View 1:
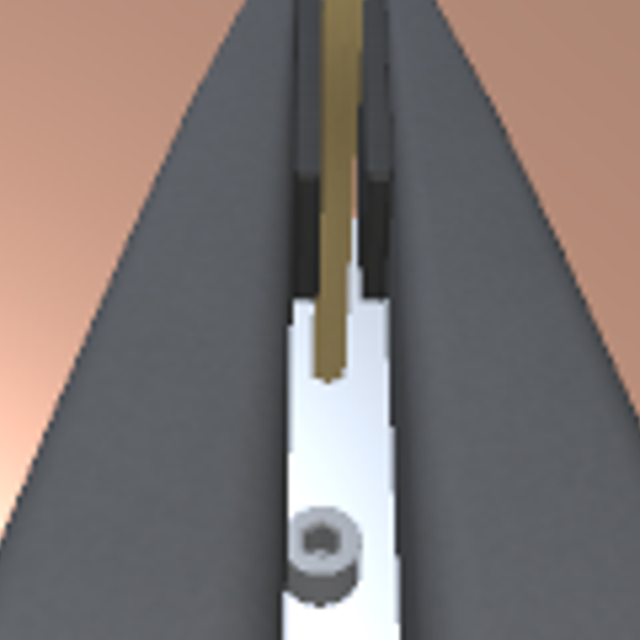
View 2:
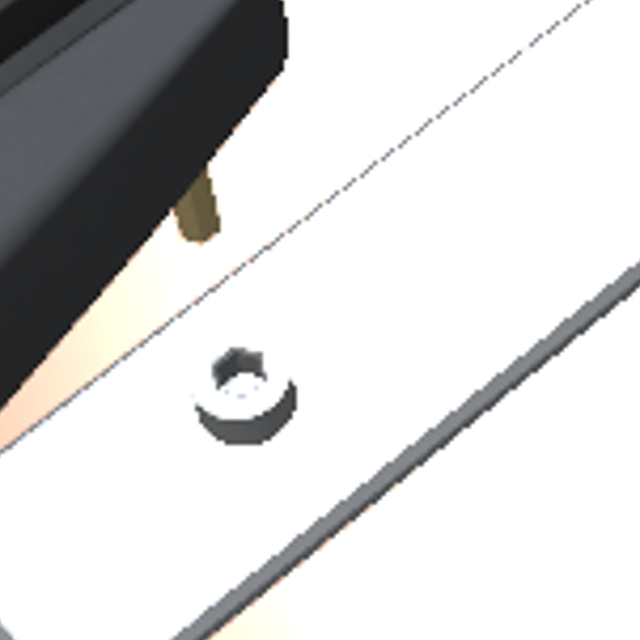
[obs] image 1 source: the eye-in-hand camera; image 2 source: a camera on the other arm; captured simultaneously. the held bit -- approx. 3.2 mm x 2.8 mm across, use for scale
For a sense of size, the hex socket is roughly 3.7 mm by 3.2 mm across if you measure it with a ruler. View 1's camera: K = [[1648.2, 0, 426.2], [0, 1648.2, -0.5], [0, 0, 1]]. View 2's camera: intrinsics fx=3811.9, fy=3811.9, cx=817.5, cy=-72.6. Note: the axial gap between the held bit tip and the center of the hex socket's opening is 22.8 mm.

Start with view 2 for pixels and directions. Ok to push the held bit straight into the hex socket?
Yes. It's lined up and straight, so guide it straight in.
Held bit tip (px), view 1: (328, 371)
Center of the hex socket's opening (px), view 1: (321, 539)
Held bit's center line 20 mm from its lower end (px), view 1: (335, 194)
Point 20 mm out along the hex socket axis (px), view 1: (327, 392)
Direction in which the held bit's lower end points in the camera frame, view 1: [-0.06, 0.82, 0.57]
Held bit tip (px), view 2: (200, 225)
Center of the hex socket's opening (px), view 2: (239, 371)
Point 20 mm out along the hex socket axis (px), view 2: (206, 243)
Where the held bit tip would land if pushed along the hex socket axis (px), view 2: (238, 372)
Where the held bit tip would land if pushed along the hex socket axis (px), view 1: (321, 540)
